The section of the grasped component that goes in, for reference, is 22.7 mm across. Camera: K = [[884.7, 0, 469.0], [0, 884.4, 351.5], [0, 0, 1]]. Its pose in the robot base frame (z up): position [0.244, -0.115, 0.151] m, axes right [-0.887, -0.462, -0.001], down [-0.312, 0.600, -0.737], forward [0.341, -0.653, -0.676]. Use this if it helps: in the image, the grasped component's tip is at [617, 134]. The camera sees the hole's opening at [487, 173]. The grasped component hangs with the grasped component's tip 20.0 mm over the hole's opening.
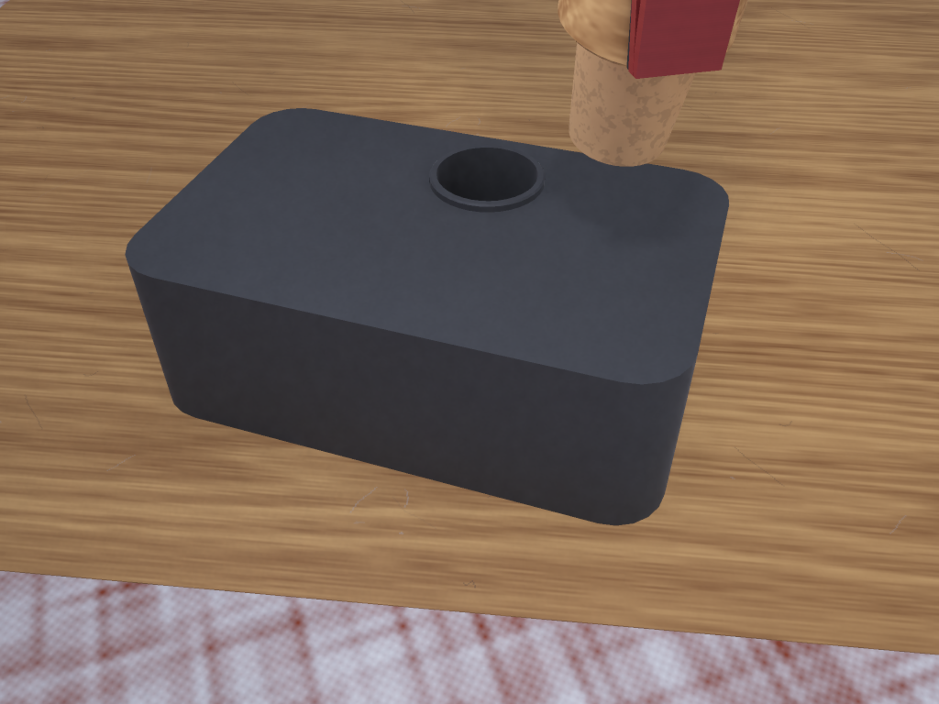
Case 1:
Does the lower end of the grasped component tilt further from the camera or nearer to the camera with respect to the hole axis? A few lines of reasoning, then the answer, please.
If it were straight, the grasped component would be seen about 62° from end-on
It's seen about 54° from end-on
Its top leans 62 - 54 = 8° nearer to the camera, so its lower end points further from the camera
=> Further
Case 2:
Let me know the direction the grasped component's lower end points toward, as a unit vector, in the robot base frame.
[0.14, -0.10, -0.99]
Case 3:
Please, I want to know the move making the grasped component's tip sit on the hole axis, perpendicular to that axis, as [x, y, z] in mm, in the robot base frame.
[31.3, -4.7, 0.0]
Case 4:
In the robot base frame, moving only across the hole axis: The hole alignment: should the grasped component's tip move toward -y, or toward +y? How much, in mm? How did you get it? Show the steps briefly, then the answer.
Move to the right ≈ -27.3 mm, along [-0.93, -0.37, 0.00]
Move further from the camera ≈ 16.0 mm, along [0.37, -0.93, 0.00]
y: -27.3 × -0.37 + 16.0 × -0.93 = -4.8 mm
=> -y, 4.8 mm
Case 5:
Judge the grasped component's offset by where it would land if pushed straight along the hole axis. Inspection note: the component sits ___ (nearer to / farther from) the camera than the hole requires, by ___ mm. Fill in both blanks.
Nearer to, 16.0 mm
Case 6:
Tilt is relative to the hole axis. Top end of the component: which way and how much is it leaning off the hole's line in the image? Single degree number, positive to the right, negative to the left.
5°
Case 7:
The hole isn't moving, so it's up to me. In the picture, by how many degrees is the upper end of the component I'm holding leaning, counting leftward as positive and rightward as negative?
-5°
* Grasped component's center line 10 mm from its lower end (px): [627, 92]
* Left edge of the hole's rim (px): [436, 170]
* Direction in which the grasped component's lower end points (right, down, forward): [-0.07, 0.62, 0.78]
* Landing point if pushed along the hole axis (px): [606, 218]
